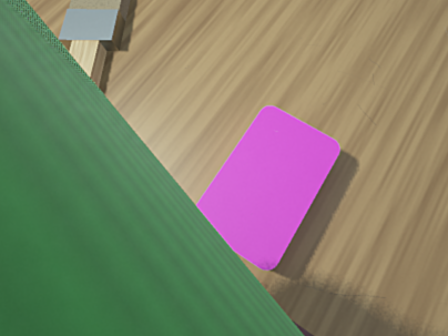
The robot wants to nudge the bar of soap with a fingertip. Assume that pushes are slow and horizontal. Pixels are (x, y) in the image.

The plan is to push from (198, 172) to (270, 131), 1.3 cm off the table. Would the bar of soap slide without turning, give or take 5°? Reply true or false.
false
